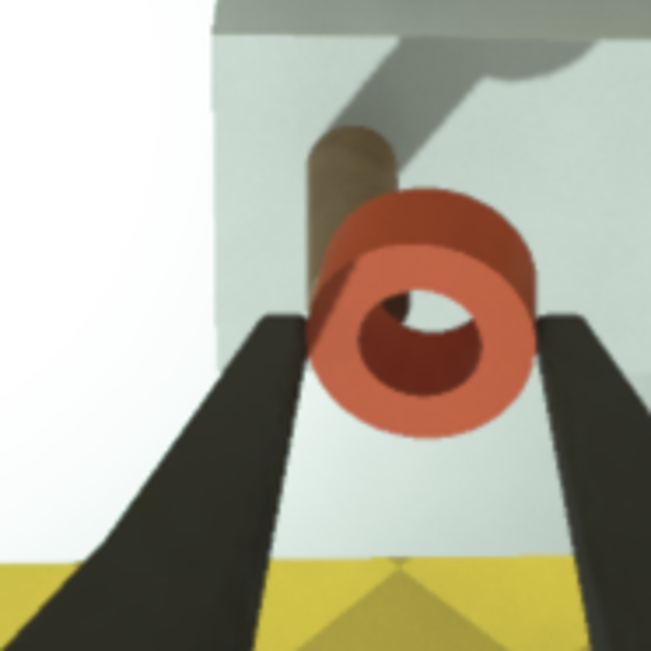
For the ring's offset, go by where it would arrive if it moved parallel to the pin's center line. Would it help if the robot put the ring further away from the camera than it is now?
Yes
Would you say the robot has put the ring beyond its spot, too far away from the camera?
No
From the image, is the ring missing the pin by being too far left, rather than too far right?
No
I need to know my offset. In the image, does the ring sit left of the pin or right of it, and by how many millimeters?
Right of it, 6.9 mm
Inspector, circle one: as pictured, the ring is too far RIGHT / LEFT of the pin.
Right
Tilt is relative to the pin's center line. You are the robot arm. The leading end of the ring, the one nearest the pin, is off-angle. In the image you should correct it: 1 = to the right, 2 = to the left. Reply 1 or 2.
2
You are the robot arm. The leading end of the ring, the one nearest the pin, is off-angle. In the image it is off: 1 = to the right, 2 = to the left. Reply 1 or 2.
1
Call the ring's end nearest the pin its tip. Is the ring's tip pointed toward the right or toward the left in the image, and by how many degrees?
Toward the right, 9°
